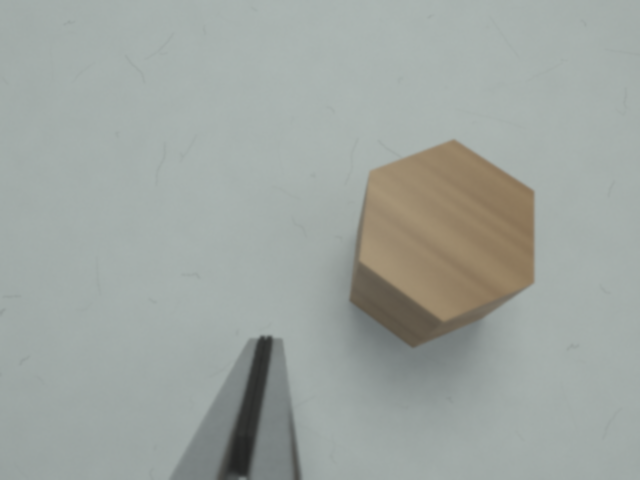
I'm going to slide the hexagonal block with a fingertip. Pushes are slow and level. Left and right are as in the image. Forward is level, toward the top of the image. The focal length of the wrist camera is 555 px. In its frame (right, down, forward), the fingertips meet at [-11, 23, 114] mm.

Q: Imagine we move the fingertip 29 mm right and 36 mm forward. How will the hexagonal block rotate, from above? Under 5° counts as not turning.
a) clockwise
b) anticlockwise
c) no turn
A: a

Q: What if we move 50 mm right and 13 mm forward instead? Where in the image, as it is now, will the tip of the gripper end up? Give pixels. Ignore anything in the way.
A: [499, 289]
